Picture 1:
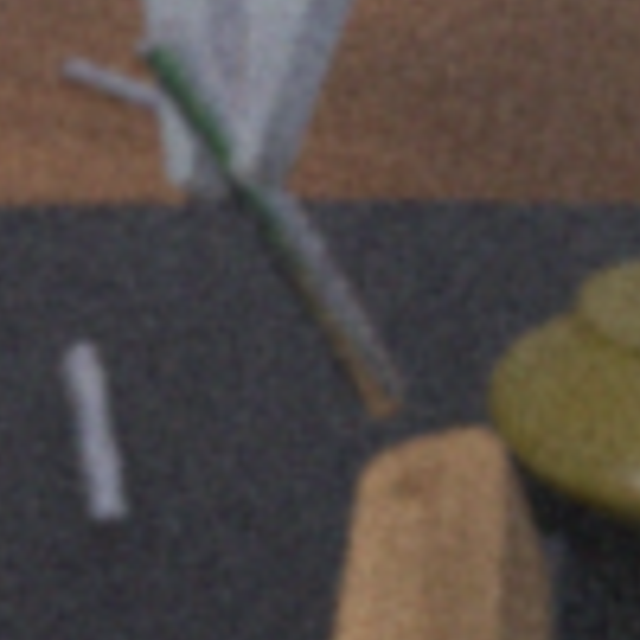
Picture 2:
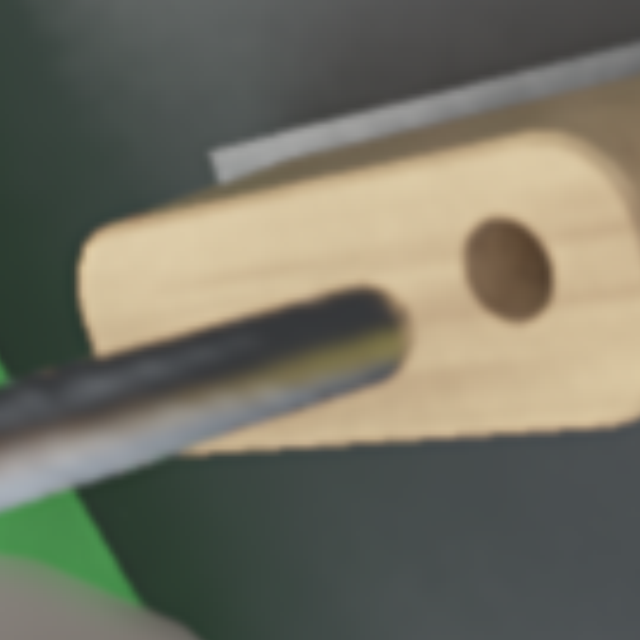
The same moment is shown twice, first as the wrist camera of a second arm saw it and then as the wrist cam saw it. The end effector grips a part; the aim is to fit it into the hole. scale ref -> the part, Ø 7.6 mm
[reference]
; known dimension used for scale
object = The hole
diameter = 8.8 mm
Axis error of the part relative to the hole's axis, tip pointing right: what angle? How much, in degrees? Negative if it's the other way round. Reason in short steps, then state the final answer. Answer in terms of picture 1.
Tip at [388, 409]
50 mm back along its center line: [223, 136]
If it were straight, that would be at [265, 102]
The difference has a component of 50.7 px left
At about 7.5 px/mm, that's 50.7 / 7.5 = 6.8 mm
Its tail end leans asin(6.8 / 50) = 8° that way, so its tip points right
Answer: 8

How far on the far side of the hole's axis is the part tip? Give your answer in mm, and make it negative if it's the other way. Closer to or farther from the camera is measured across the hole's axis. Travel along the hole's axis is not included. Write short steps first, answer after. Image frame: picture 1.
Picture 1: tip at [388, 409], hole at [417, 481]
Picture 2: tip at [400, 323], hole at [507, 270]
Let g be the gap along the axis, d the offset away from picture 1's camera, and s the offset to the right in picture 1
s ≈ -0.1 mm
In picture 1 it looks 11.3 mm out along the axis: 0.87 g + 0.49 d = 11.3
In picture 2 it looks 8.6 mm out along the axis: 0.65 g - 0.76 d = 8.6
Solving: g = 13.1 mm, d = -0.1 mm
Answer: -0.1

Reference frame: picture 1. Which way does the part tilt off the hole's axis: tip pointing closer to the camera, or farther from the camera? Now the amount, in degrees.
Farther, 6 deg
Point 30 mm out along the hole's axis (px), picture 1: [349, 310]
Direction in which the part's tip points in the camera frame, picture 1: [0.48, 0.67, 0.57]
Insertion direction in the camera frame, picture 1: [0.37, 0.78, 0.50]
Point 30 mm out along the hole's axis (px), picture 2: [242, 405]
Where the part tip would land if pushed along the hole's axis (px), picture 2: [506, 270]
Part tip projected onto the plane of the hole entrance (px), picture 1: [417, 482]

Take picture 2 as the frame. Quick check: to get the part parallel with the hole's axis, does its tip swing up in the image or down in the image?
Up

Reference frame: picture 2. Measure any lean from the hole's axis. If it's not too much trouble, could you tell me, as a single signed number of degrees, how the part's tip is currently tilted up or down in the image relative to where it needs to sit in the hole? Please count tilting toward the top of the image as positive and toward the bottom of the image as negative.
-8°
